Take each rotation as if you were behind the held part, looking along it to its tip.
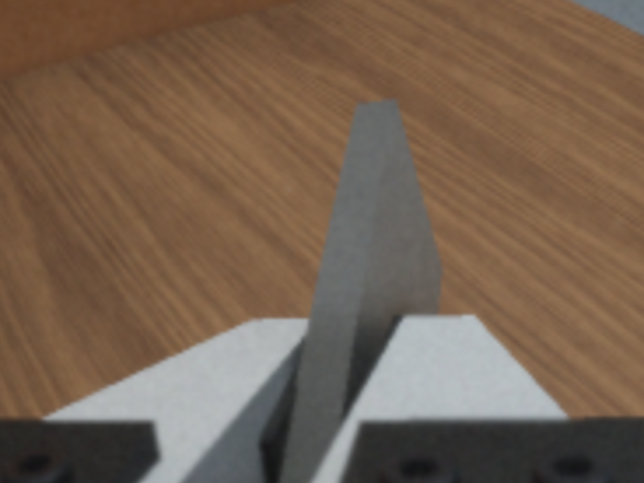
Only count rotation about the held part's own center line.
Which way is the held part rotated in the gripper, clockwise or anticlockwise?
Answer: anticlockwise
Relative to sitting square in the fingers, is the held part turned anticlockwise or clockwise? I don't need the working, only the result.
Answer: anticlockwise
